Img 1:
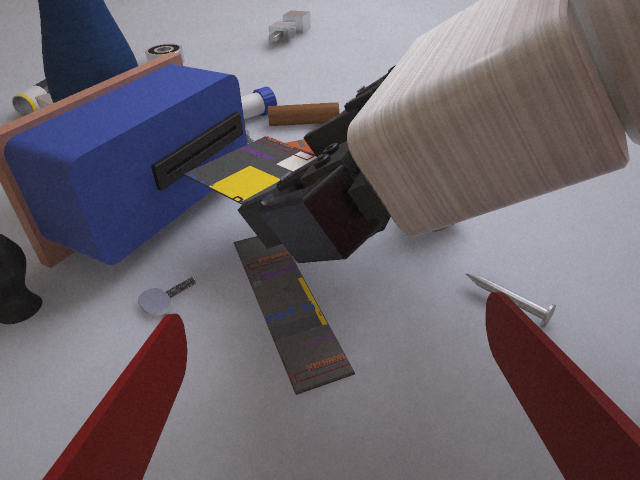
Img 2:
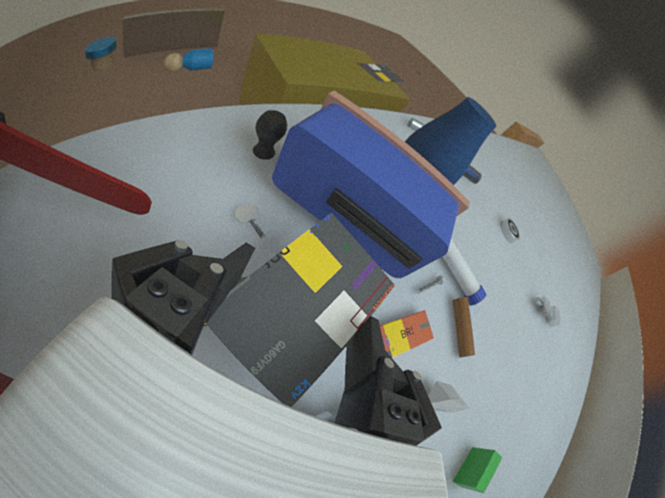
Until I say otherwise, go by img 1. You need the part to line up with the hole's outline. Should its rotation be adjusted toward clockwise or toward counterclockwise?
It should be adjusted toward counterclockwise.
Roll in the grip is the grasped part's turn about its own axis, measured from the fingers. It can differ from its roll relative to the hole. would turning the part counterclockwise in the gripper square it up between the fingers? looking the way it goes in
yes
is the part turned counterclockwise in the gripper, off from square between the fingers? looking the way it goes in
no
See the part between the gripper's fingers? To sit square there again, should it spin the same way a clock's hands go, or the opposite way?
It should spin the opposite way to a clock's hands, by 2°.
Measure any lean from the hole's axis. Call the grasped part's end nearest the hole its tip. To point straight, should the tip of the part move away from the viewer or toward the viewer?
toward
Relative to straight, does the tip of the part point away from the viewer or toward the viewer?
away
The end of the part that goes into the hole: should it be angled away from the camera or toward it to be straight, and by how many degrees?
Toward the camera, 9°
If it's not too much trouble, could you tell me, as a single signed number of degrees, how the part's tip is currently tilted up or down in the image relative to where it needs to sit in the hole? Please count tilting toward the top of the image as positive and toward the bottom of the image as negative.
+7°
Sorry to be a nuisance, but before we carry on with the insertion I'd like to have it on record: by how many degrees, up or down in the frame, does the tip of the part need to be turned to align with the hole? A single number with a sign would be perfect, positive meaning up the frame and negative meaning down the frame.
-7°
